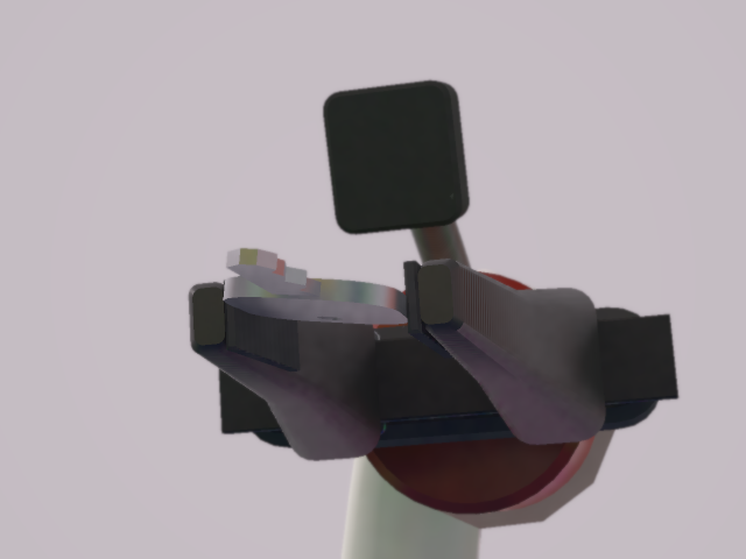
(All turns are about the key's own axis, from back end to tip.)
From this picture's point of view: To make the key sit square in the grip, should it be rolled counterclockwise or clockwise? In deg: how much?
counterclockwise, 8 degrees
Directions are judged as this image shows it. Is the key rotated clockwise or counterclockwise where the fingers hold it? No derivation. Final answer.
clockwise
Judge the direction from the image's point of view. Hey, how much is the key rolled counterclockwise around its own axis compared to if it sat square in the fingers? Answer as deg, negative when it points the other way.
-8
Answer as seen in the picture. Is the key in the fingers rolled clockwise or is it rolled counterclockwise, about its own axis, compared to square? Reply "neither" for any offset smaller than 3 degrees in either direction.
clockwise
